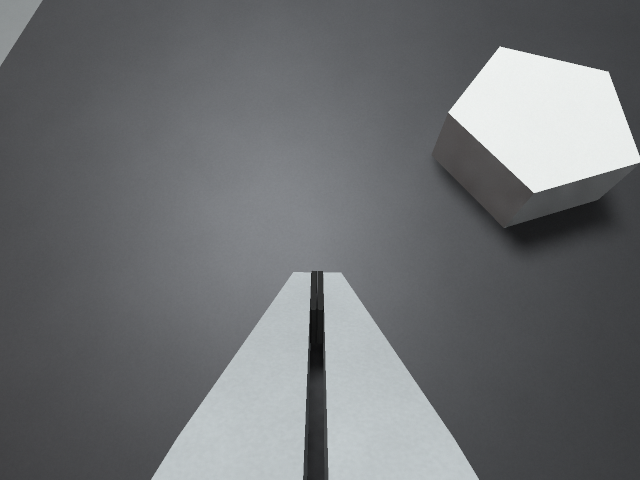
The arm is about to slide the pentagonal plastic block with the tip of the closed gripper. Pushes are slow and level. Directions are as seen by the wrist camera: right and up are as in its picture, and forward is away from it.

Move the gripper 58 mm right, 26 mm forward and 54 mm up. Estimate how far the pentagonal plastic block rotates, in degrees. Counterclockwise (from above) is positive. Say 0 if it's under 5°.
-26

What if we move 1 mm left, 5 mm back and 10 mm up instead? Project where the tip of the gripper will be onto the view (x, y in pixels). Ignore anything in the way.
(312, 250)

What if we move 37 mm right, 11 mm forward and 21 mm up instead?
(435, 216)
